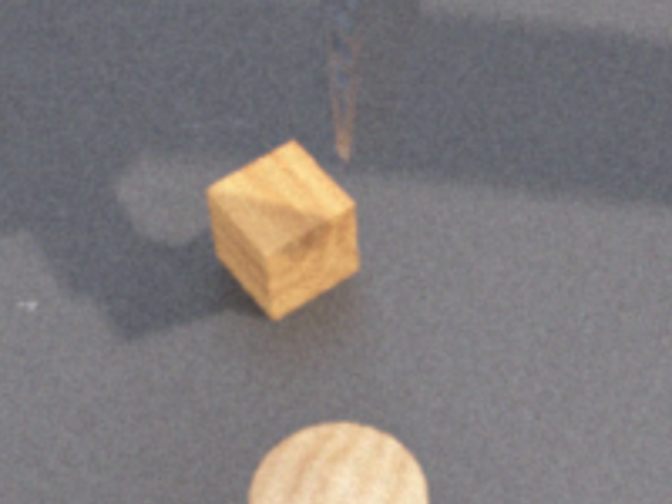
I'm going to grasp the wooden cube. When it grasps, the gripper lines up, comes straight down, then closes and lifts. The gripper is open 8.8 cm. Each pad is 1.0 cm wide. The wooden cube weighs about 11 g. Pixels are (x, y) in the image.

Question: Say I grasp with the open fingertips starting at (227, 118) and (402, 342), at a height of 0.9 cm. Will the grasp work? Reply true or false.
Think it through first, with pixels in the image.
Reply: Way in: clear.
The fingers overlap it by 1.7 cm from their tips.
Width at the pads: 2.6 cm
Once gripped, the pads press on it head-on.
Weight: about 11 g
Center of mass: (283, 230), 0.9 cm horizontally from the middle of where it's gripped
The pads can hold that.
Answer: true
